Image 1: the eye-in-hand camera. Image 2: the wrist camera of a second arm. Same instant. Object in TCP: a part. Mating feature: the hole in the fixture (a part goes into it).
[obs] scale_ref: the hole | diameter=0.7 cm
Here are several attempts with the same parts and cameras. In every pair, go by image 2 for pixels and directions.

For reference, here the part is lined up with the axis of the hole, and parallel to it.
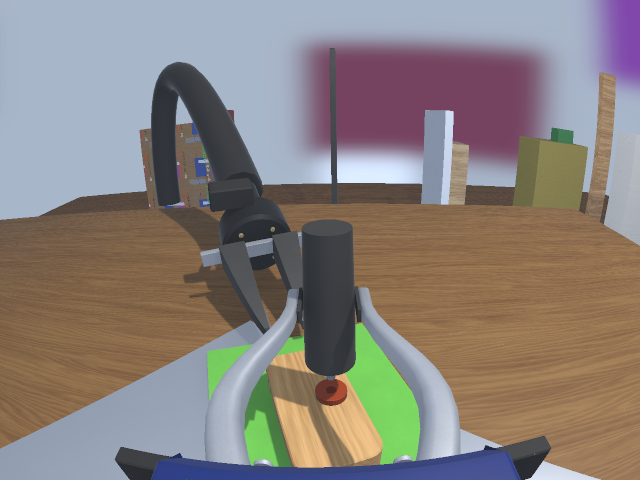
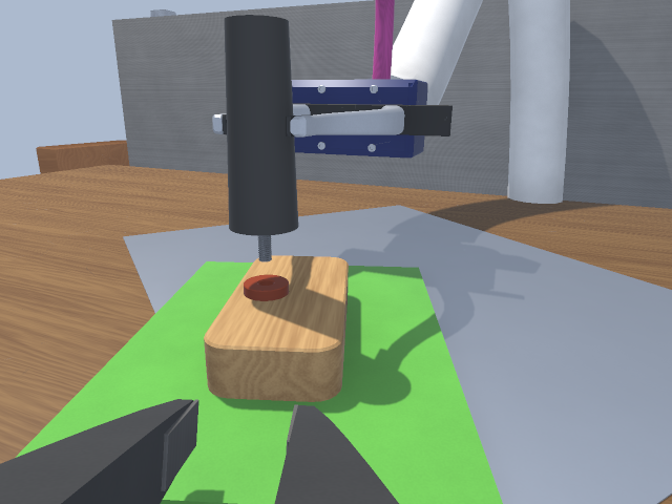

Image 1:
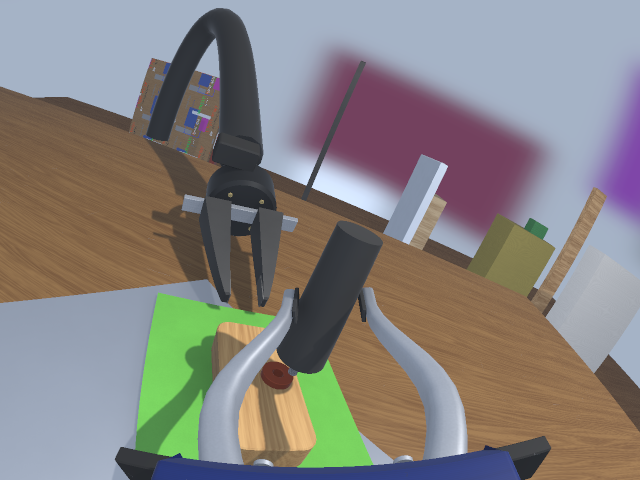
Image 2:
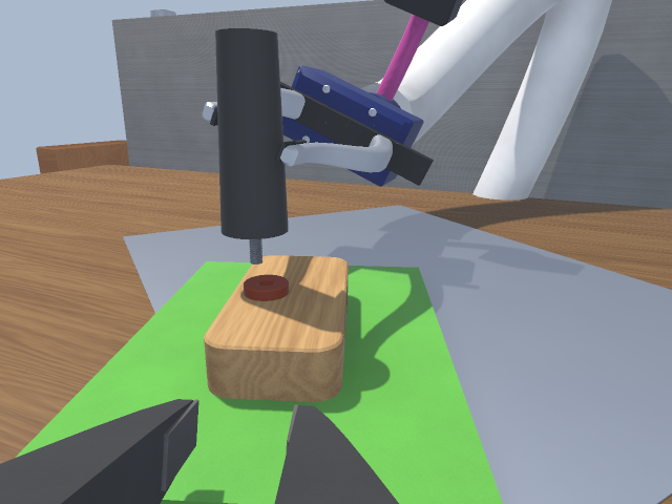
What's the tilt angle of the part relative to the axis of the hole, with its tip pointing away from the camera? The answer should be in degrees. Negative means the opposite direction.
0.0
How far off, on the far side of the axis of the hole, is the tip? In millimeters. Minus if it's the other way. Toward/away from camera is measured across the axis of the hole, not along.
7.2
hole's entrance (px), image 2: (266, 282)
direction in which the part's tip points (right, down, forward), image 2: [-0.01, 0.95, 0.30]

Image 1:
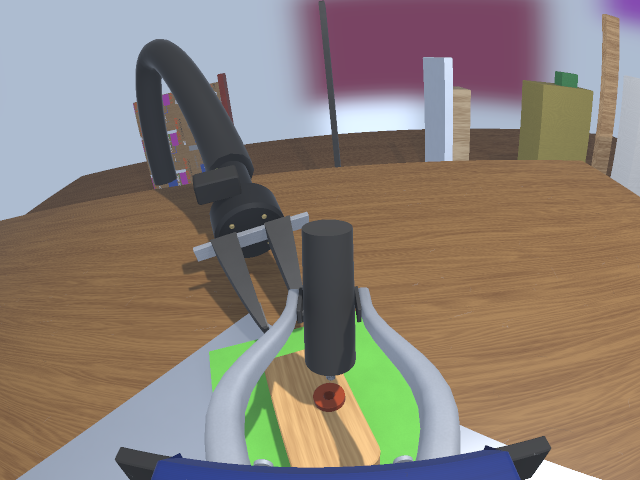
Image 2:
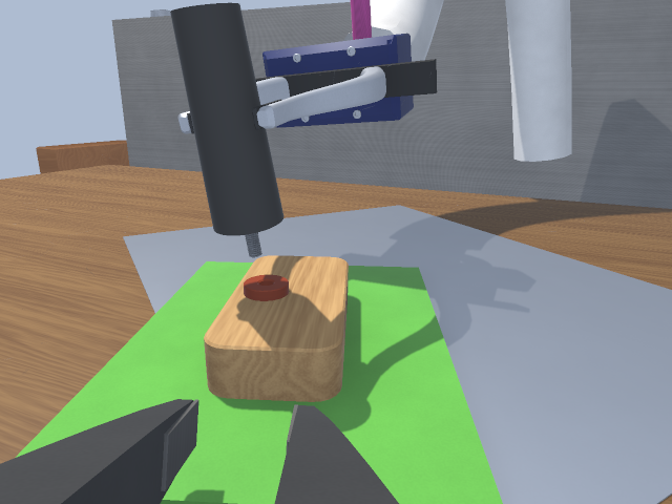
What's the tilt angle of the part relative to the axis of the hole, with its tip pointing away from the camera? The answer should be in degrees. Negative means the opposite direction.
5.1
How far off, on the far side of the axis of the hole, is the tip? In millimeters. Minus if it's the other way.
-1.9
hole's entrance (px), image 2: (266, 282)
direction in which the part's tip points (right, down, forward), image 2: [0.12, 0.91, 0.40]

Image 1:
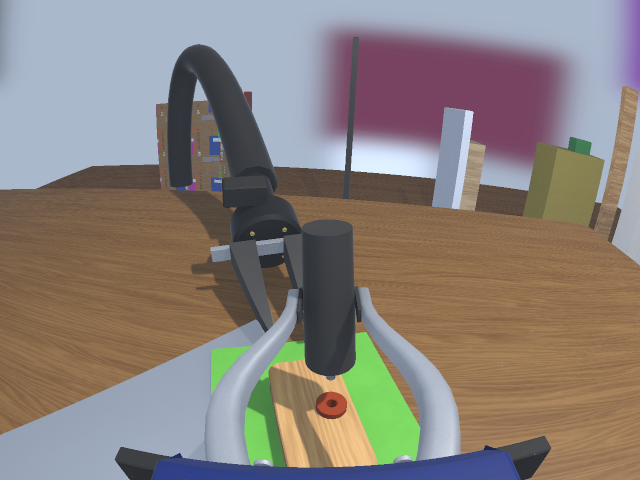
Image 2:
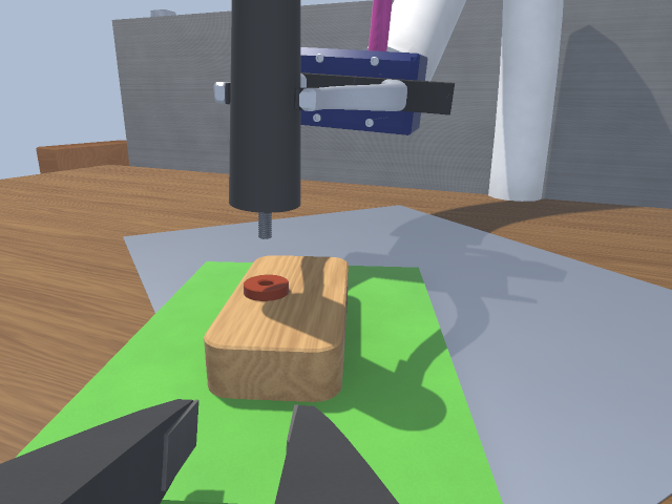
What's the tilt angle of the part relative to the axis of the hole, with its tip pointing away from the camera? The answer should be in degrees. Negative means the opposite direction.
4.0
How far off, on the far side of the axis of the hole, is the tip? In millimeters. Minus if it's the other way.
-3.0
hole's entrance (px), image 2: (266, 282)
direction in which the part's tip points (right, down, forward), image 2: [-0.06, 0.93, 0.36]

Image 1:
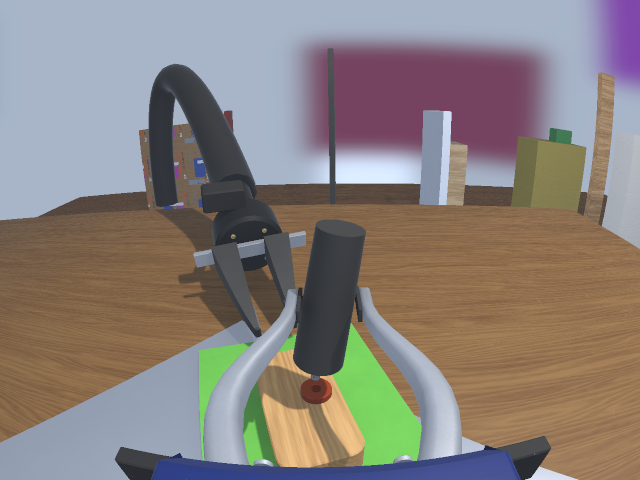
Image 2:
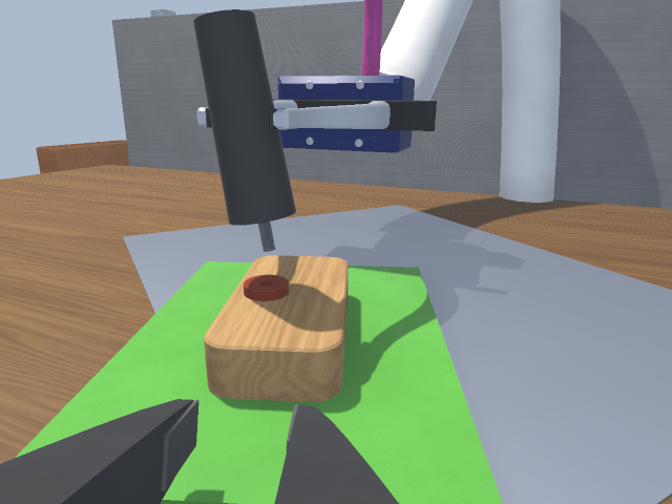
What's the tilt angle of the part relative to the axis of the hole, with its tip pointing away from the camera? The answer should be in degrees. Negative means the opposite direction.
-4.0
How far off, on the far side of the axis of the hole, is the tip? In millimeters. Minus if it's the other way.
4.0
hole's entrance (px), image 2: (266, 282)
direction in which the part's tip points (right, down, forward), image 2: [0.15, 0.96, 0.25]
